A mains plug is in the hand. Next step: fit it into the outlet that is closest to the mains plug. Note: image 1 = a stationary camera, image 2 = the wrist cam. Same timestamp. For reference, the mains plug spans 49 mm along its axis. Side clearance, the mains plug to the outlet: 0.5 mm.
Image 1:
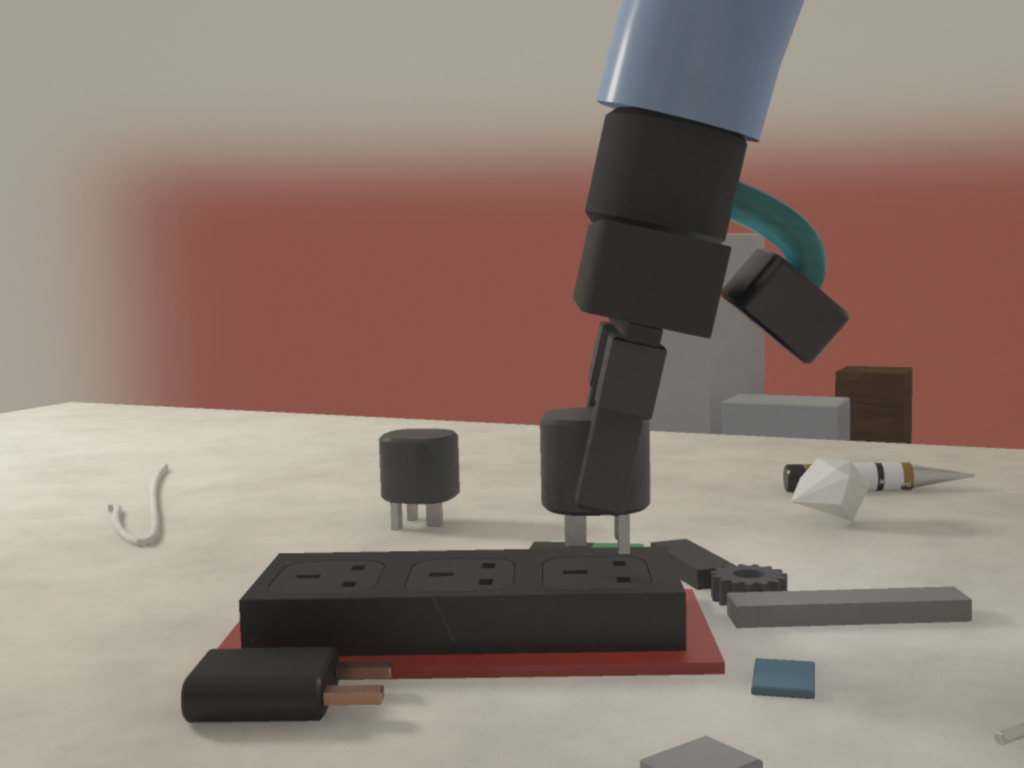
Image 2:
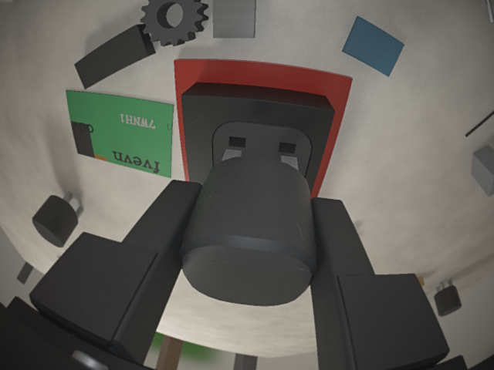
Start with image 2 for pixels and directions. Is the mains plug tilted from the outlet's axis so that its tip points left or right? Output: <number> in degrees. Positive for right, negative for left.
0.0
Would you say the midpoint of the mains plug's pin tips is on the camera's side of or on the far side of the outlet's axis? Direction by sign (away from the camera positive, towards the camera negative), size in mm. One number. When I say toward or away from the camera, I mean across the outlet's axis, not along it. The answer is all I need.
0
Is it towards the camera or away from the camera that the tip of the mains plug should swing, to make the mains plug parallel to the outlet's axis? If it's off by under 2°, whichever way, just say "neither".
neither
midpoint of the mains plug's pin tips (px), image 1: [596, 545]
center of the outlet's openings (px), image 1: [595, 571]
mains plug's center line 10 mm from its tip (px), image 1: [595, 519]
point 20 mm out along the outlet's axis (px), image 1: [594, 518]
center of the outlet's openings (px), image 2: [260, 162]
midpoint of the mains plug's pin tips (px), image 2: [258, 175]
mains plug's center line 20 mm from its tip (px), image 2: [254, 208]
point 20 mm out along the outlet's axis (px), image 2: [256, 191]
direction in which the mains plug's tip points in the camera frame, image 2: [0.11, -0.64, 0.76]
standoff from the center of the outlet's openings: 10 mm
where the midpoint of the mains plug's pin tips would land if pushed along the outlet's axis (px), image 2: [260, 162]
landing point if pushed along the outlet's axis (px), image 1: [596, 571]
